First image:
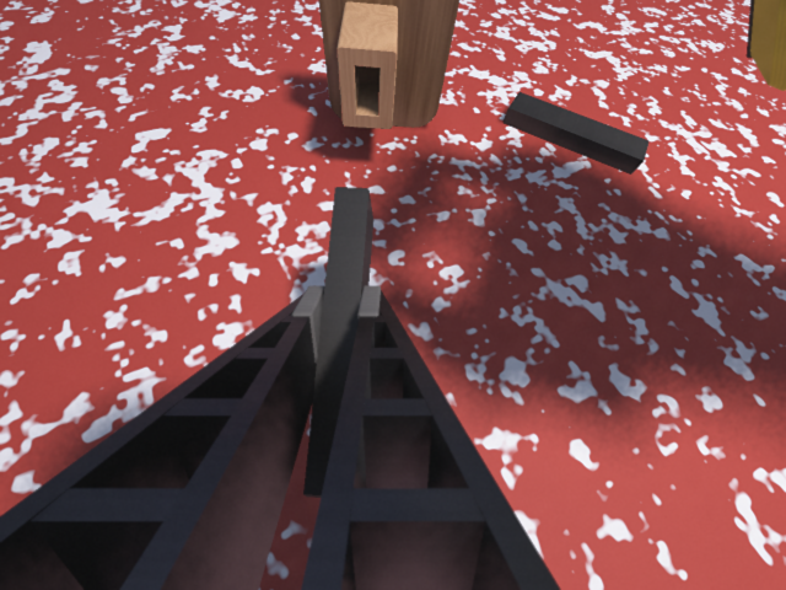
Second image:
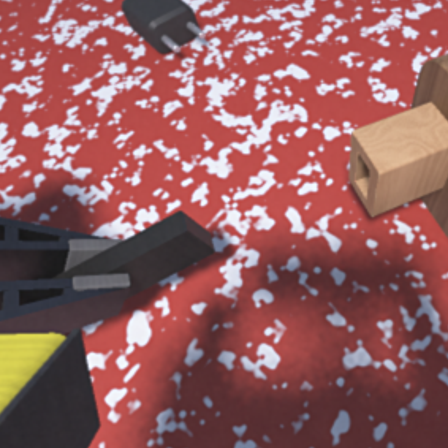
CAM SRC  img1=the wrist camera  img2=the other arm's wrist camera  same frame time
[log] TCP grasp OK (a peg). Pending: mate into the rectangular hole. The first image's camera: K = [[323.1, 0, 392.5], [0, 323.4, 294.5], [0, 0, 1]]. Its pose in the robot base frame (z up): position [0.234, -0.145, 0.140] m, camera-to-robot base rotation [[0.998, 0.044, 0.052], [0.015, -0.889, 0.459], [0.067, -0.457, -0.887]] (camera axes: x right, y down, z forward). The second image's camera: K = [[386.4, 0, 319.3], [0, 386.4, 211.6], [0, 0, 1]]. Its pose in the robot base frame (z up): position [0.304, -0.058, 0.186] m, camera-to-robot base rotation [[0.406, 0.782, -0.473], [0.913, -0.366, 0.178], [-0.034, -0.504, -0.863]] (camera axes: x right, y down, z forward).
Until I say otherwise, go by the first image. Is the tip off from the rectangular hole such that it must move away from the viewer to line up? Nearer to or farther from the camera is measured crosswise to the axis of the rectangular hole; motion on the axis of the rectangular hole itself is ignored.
yes
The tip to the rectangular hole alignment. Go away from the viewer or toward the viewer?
away
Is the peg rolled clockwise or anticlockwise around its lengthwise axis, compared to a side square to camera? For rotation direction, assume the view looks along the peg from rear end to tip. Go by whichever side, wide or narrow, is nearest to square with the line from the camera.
anticlockwise
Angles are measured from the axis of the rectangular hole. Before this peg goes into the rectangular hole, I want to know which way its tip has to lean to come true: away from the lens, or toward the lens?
Away from the lens
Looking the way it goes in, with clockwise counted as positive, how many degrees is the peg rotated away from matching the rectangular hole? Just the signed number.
-4
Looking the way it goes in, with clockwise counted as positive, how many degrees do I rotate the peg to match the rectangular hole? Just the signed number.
+4
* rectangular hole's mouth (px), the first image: [367, 92]
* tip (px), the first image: [356, 203]
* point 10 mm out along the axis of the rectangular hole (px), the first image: [366, 107]
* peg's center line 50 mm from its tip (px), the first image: [341, 370]
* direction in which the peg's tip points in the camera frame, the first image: [0.05, -0.97, 0.23]
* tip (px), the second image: [199, 231]
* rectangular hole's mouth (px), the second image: [362, 176]
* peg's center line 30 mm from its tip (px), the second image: [127, 269]
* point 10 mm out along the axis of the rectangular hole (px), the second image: [339, 185]
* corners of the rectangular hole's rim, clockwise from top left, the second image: [357, 152], [369, 170], [366, 198], [355, 181]
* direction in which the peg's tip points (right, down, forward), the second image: [0.89, -0.46, -0.05]
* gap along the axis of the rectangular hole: 65.3 mm
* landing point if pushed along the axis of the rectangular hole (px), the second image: [362, 168]
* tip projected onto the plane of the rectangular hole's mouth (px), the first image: [367, 79]
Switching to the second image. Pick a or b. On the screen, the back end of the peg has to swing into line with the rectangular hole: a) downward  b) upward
b
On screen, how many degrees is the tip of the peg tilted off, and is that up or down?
6°, up
